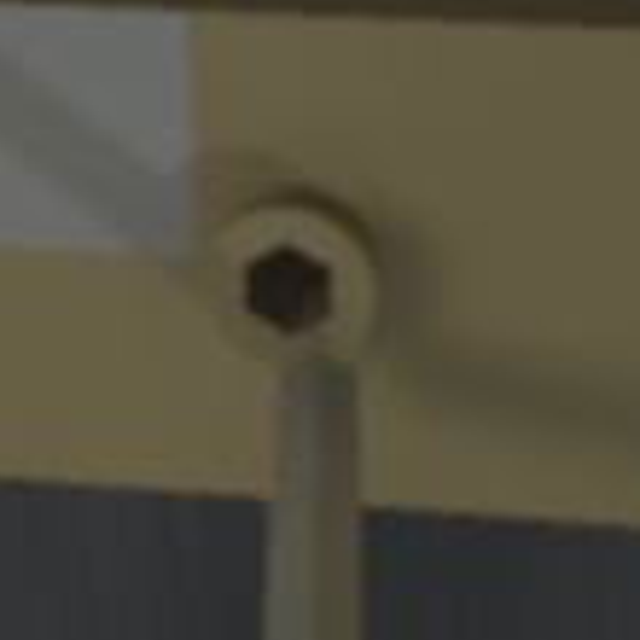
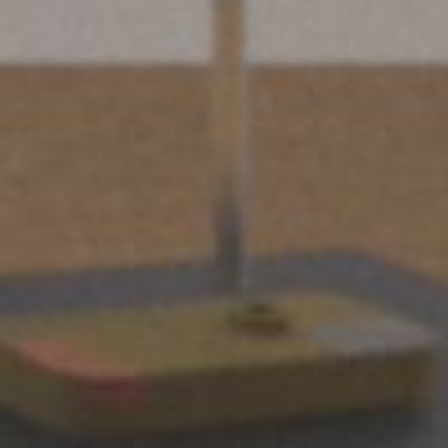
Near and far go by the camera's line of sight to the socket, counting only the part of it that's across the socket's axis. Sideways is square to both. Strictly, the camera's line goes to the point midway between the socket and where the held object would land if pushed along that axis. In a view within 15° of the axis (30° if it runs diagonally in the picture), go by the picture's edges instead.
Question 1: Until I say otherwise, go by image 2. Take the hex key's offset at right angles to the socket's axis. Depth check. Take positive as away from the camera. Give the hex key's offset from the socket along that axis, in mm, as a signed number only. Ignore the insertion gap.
+3
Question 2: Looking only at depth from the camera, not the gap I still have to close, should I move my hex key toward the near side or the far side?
Toward the near side.
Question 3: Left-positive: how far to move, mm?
-6 mm
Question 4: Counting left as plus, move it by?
-6 mm
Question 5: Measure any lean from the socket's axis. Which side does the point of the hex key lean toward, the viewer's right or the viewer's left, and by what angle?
The viewer's right, 8°
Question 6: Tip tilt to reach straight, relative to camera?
6° toward the camera.
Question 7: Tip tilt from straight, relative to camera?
6° away from the camera.
